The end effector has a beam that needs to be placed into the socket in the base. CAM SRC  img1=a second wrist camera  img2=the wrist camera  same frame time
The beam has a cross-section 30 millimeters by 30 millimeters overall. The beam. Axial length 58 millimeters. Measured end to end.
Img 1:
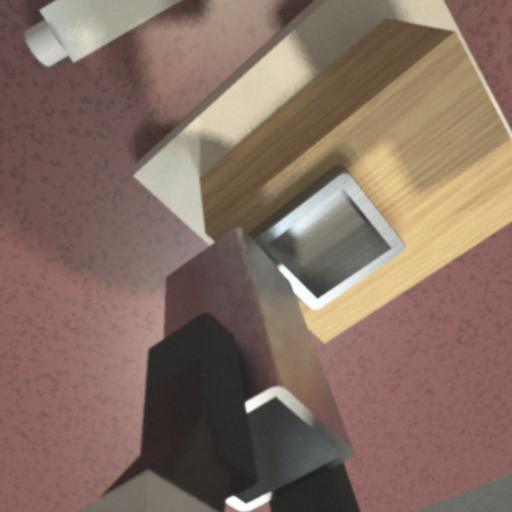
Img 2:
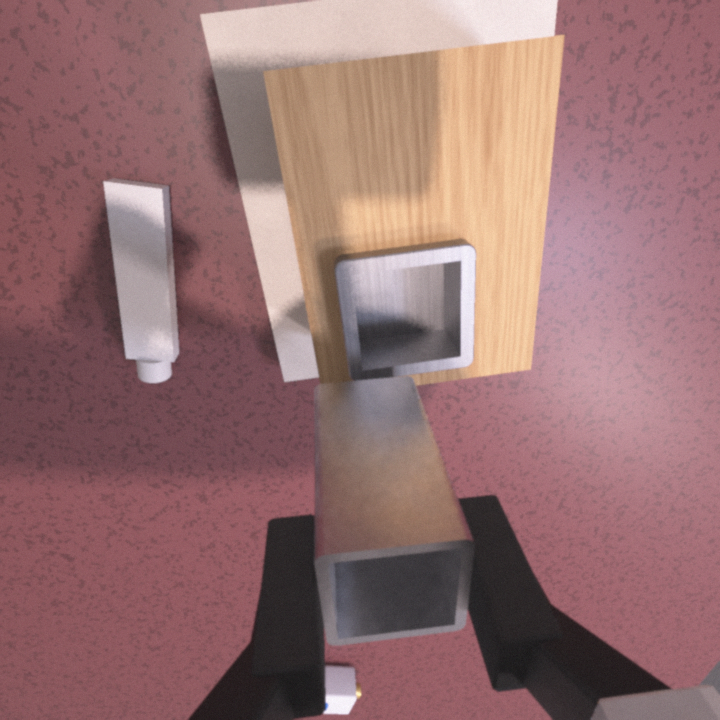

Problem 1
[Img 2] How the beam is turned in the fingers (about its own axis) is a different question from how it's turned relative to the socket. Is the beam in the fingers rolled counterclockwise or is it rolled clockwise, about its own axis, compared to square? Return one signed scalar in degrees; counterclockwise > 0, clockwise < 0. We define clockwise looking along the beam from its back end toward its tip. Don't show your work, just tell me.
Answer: 0.0
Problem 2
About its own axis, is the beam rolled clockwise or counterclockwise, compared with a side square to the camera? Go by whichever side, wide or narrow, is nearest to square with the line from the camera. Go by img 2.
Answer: clockwise
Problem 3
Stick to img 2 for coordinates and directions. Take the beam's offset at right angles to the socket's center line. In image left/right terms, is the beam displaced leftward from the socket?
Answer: Yes
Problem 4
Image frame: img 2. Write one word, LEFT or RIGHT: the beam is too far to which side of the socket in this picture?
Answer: LEFT
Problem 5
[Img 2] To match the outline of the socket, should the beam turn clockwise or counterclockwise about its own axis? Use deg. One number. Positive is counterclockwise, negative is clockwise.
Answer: 3.3
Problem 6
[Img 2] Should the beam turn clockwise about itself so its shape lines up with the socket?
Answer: no
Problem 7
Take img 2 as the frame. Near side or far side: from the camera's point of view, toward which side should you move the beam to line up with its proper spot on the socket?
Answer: Near side
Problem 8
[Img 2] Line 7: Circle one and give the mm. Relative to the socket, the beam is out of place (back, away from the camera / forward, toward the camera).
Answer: Back, away from the camera, 27 mm
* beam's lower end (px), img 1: (229, 282)
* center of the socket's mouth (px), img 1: (329, 247)
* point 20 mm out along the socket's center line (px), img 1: (350, 285)
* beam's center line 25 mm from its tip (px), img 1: (239, 339)
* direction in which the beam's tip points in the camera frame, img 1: [-0.09, -0.49, 0.87]
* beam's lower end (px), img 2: (366, 420)
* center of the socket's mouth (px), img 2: (409, 318)
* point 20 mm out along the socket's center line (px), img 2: (424, 350)
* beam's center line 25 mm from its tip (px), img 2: (376, 478)
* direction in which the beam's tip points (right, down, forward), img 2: [-0.09, -0.49, 0.87]
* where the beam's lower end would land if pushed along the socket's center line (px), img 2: (364, 409)
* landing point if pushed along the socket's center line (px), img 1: (227, 271)
